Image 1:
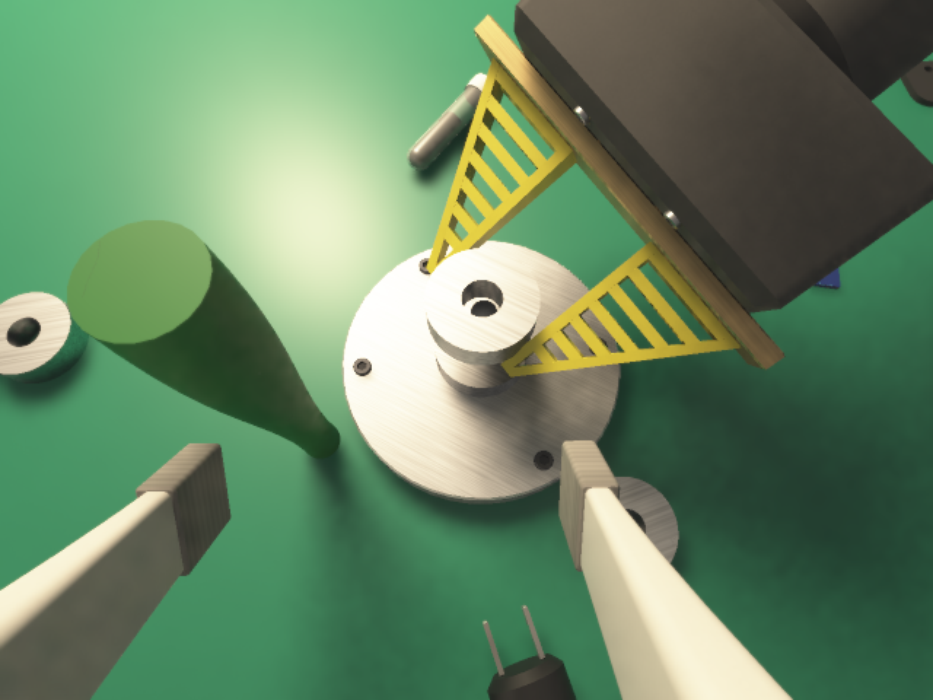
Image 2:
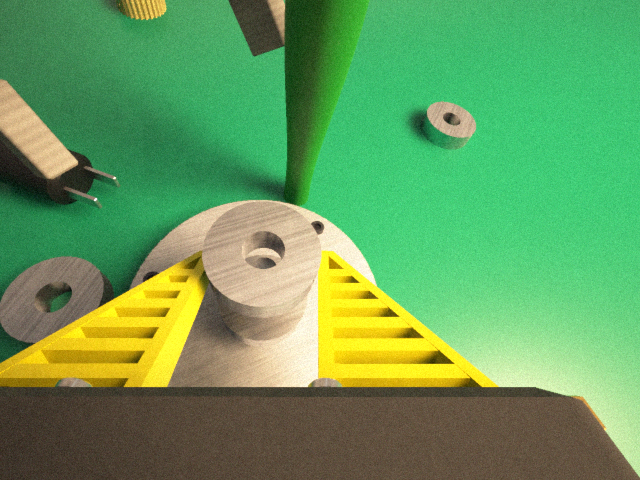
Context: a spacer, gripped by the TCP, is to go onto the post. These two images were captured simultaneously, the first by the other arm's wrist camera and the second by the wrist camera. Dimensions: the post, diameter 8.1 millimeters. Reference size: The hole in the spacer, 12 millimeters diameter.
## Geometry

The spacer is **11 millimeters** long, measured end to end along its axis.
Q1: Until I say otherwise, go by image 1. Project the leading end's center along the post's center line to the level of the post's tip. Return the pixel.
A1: (481, 315)

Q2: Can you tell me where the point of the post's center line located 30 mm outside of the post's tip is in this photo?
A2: (487, 258)

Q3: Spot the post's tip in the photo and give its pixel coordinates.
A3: (483, 311)

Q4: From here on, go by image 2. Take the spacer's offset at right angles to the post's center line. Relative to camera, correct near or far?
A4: Near

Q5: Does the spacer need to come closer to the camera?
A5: Yes.

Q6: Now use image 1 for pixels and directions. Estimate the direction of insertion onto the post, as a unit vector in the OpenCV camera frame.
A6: [-0.01, 0.36, 0.93]

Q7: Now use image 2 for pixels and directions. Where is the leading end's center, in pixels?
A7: (263, 265)

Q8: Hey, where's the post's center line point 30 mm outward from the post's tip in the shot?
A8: (265, 216)

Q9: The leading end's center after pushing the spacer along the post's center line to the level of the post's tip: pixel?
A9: (263, 265)

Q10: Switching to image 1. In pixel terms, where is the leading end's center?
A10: (481, 314)

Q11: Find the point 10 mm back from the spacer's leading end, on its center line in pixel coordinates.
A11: (482, 299)

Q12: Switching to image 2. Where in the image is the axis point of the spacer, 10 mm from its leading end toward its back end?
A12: (263, 250)

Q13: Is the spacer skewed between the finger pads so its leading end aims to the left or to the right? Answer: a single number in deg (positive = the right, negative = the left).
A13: -9

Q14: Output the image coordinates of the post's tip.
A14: (264, 269)
